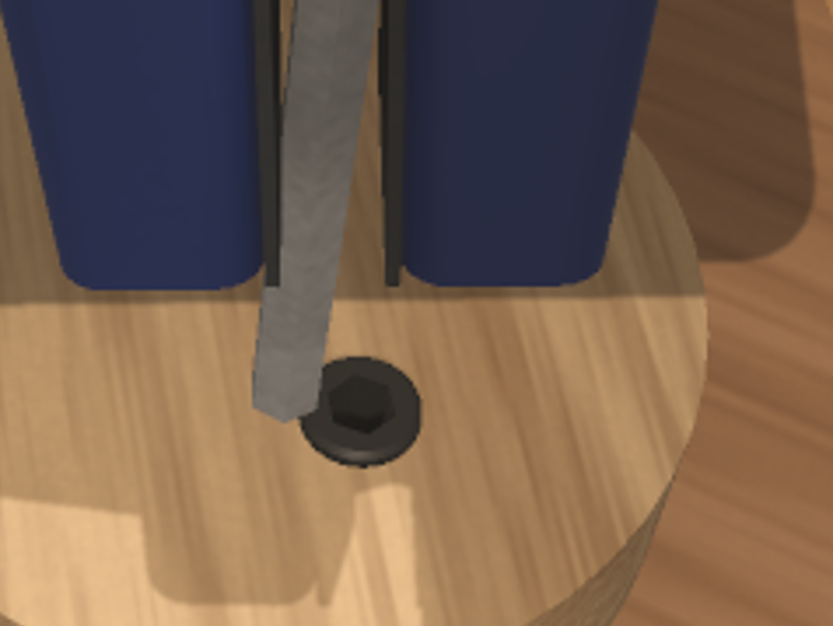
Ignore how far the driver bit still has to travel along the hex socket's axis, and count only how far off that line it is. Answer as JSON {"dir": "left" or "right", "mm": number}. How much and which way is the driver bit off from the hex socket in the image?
{"dir": "left", "mm": 5}
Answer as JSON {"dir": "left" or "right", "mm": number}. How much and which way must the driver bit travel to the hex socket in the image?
{"dir": "right", "mm": 5}
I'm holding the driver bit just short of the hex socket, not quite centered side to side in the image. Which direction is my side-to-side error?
Leftward.
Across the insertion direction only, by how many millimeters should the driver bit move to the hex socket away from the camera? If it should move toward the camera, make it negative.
+5 mm
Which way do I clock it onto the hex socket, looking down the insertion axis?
Counterclockwise
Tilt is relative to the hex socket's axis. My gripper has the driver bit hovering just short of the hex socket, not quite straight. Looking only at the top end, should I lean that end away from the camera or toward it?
Toward the camera.
